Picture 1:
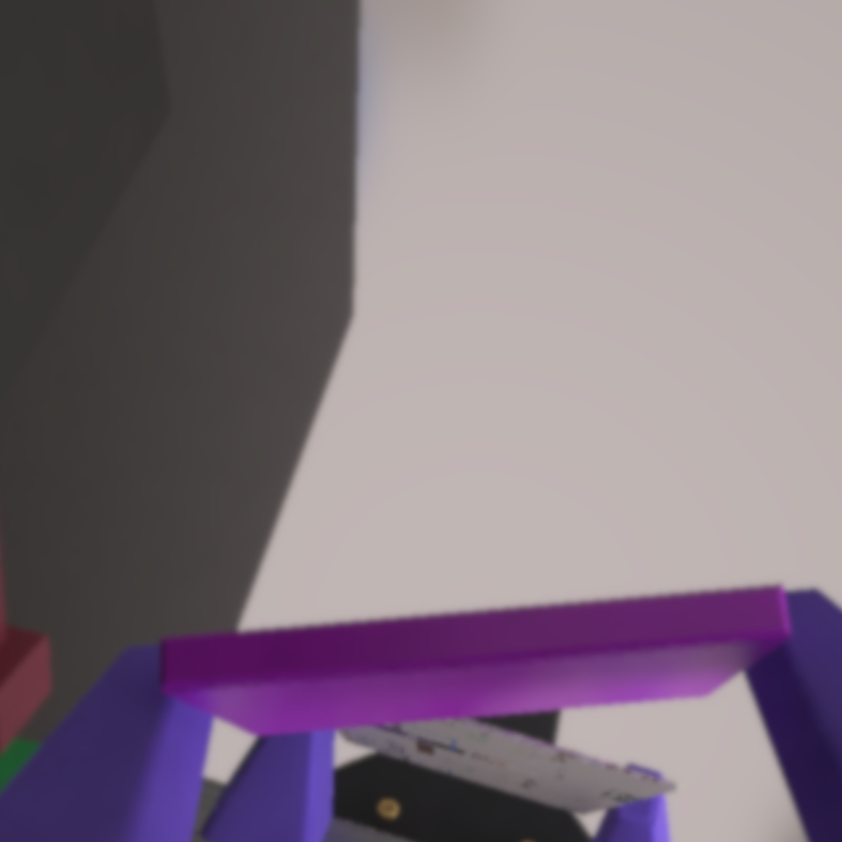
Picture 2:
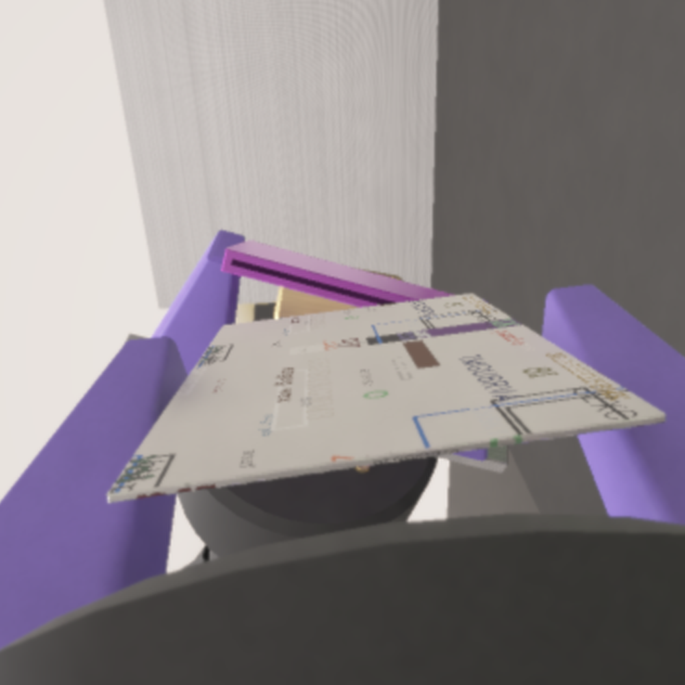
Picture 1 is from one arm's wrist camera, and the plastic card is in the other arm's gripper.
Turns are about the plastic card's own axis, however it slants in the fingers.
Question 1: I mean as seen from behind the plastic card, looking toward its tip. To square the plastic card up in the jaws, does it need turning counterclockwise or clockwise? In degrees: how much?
0.0°

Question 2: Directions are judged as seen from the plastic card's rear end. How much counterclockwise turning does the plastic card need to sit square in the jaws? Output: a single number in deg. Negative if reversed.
0.0

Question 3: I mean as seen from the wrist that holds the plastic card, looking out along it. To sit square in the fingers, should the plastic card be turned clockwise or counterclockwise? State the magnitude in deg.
0.0°

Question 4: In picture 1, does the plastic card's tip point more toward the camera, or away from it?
toward
